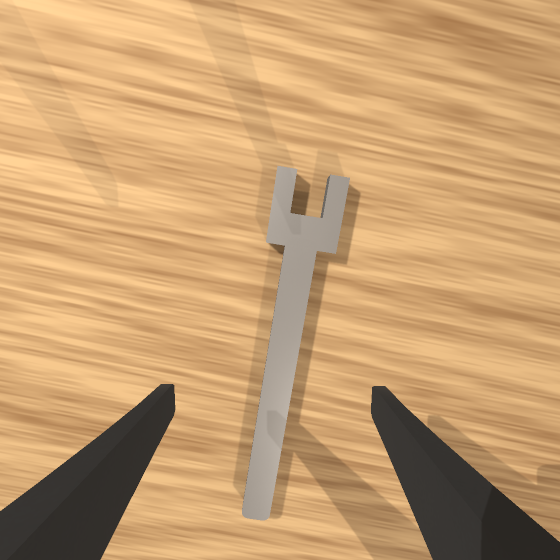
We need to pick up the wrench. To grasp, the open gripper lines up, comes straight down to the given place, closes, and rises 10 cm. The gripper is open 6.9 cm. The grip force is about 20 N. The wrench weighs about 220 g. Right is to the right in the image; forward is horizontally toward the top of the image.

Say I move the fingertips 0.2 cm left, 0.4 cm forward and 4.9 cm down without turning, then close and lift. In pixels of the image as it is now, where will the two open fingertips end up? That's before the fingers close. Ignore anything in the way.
(204, 338) and (339, 339)

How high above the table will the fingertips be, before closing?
0.4 cm

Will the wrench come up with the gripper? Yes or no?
Yes

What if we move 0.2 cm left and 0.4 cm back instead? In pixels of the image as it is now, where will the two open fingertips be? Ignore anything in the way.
(168, 406) and (364, 408)
